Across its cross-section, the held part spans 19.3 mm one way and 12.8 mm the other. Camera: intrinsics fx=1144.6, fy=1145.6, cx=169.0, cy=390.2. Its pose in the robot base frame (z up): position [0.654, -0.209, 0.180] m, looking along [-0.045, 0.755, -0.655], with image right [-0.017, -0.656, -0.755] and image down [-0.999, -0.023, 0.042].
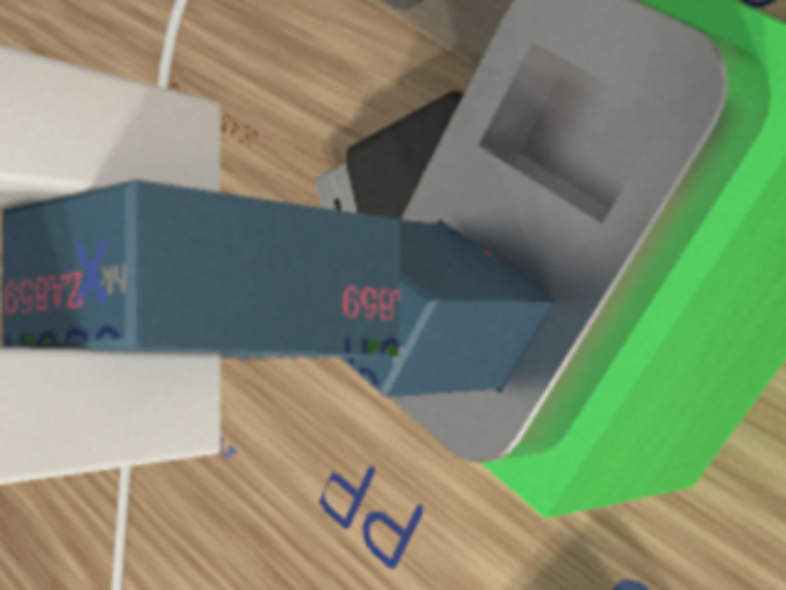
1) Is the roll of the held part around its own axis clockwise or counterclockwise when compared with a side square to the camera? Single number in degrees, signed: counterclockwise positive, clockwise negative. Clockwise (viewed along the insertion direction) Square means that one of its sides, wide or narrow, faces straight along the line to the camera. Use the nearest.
7

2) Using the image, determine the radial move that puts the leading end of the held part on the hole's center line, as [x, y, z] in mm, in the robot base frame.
[19.5, -4.9, 0.0]

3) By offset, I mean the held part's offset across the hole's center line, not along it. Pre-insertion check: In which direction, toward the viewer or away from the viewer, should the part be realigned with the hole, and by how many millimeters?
Toward the viewer, 1 mm

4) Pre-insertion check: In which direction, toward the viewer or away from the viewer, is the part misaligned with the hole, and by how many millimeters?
Away from the viewer, 1 mm

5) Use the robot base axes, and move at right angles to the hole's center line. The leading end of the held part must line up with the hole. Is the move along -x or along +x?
+x

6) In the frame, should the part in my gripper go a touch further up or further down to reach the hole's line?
up

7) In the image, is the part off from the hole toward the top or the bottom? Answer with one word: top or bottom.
bottom

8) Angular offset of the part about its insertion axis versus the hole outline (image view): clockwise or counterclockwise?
counterclockwise

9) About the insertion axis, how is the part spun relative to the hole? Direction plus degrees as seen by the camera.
CCW 35°

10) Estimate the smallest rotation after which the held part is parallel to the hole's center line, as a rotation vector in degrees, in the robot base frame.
[1, -3, 0]

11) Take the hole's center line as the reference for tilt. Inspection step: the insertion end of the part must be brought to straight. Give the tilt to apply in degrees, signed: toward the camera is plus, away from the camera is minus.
-2°

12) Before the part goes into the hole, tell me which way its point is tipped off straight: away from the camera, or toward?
Toward

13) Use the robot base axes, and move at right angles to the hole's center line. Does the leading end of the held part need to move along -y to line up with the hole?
Yes

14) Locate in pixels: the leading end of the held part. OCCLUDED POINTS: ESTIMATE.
[327, 294]

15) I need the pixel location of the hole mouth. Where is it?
[566, 131]

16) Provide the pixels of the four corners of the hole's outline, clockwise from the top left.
[532, 42], [667, 114], [602, 224], [478, 145]

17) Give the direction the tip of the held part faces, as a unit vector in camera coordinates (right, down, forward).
[0.77, 0.00, 0.64]

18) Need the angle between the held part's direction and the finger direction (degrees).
8

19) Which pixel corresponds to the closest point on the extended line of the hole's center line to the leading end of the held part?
[363, 90]

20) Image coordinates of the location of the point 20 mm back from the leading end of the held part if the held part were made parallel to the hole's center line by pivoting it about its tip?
[178, 291]

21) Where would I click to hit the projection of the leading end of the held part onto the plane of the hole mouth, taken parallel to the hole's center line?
[530, 298]
